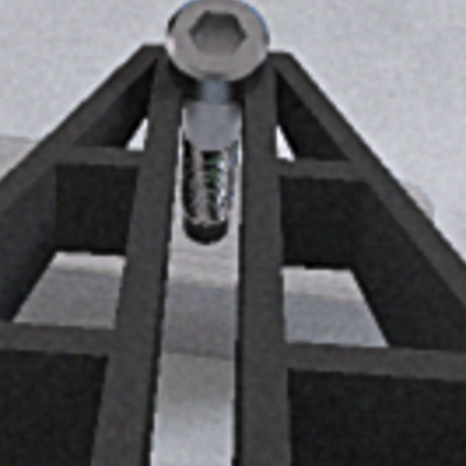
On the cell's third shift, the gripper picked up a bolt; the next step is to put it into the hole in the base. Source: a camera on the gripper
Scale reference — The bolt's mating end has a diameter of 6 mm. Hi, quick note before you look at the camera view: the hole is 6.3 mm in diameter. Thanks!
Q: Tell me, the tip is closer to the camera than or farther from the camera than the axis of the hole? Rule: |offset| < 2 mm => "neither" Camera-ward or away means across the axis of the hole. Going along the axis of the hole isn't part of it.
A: closer
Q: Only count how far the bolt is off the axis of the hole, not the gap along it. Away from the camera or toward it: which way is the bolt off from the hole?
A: toward
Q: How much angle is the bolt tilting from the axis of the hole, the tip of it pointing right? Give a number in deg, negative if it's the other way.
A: 0
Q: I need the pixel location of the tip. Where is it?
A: [206, 202]
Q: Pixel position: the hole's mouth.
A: [205, 222]
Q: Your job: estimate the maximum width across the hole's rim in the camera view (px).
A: 48 px
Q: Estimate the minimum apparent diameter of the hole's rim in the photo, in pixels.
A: 43 px
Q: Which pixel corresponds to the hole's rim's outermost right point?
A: [229, 224]
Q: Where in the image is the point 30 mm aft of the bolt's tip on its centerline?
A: [216, 55]
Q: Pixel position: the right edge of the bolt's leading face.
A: [233, 204]
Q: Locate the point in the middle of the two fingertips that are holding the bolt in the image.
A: [215, 67]
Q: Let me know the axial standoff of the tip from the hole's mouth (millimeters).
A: 23.6 mm
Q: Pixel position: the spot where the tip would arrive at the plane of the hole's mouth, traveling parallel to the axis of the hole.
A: [201, 285]
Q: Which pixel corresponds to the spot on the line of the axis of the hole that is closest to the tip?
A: [211, 133]
